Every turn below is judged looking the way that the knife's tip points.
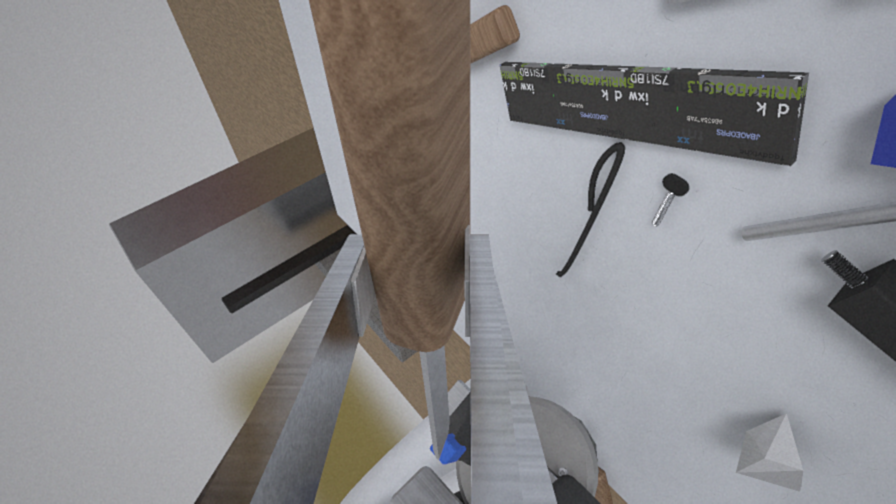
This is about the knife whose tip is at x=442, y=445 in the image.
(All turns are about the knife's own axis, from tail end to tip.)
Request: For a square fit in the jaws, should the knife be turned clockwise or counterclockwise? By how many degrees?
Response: Counterclockwise, 17°
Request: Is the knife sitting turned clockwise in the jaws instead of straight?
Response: Yes
